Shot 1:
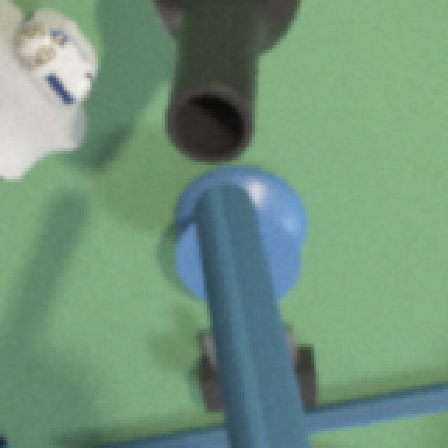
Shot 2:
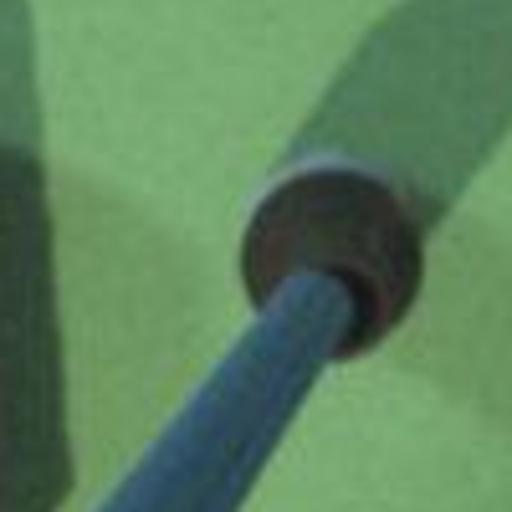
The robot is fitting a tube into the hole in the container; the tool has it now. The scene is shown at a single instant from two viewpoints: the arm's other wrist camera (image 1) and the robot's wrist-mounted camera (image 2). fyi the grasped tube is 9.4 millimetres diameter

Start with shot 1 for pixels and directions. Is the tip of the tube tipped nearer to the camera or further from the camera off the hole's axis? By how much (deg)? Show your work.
Tip at (224, 212)
30 mm back along its center line: (249, 343)
If it were straight, that would be at (211, 358)
The difference has a component of 16.7 px nearer to the camera
At about 5.53 px/mm, that's 16.7 / 5.53 = 3.0 mm
Its rear end leans asin(3.0 / 30) = 6° that way, so its tip points further from the camera
Answer: Further, 6°
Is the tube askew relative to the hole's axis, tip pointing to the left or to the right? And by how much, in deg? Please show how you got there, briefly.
Tip at (224, 212)
30 mm back along its center line: (249, 343)
If it were straight, that would be at (211, 358)
The difference has a component of 35.9 px to the right
At about 7.81 px/mm, that's 35.9 / 7.81 = 4.6 mm
Its rear end leans asin(4.6 / 30) = 9° that way, so its tip points to the left
Answer: Left, 9°
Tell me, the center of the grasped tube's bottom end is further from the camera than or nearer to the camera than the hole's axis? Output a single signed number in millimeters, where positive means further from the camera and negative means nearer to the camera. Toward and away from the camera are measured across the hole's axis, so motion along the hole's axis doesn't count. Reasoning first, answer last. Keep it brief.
Tip at (224, 212), hole at (209, 127)
Gap along the axis ≈ 17.6 mm
Pushed straight in, it lands at (231, 142)
Its miss has a component of 11.9 px further from the camera
Scale that way ≈ 5.64 px/mm
Offset = 11.9 / 5.64 = 2.1 mm
Answer: 2.1
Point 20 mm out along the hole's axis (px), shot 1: (200, 207)
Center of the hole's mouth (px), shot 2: (337, 308)
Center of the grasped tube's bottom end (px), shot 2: (313, 310)
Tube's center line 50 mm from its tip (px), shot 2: (224, 435)
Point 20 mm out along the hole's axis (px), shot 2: (340, 335)
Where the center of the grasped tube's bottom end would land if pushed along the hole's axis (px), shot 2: (312, 288)
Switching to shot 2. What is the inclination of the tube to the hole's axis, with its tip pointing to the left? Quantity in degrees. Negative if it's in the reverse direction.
-10
